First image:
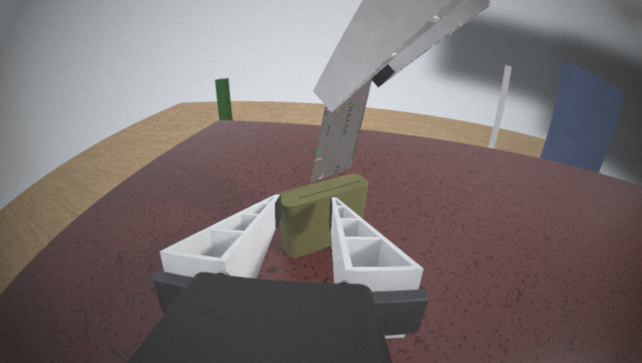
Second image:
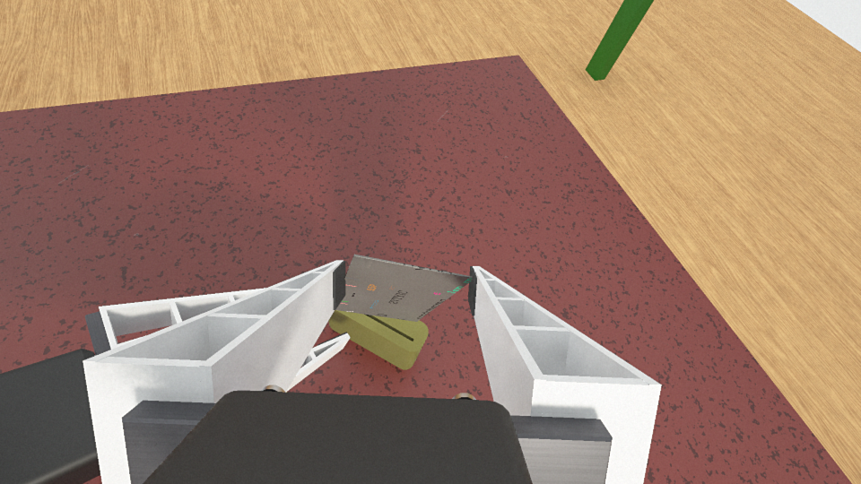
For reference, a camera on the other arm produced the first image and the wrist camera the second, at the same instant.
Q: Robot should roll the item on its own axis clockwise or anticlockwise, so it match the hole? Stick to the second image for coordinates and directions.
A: clockwise
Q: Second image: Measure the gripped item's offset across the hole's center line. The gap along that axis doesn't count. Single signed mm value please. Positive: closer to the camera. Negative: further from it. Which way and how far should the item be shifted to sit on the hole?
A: -2
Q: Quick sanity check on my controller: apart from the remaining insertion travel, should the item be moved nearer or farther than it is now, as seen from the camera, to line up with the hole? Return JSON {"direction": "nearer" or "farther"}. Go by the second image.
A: {"direction": "farther"}
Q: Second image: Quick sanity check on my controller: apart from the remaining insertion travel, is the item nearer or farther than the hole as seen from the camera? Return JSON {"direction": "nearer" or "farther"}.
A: {"direction": "nearer"}
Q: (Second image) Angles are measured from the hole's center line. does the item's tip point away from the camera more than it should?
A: yes
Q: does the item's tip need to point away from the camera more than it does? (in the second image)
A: no
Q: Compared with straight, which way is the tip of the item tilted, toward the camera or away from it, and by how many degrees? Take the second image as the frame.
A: Away from the camera, 5°
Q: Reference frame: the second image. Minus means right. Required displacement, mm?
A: -1 mm
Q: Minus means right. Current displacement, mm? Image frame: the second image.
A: 1 mm
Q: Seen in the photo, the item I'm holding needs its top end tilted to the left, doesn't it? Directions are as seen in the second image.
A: Yes
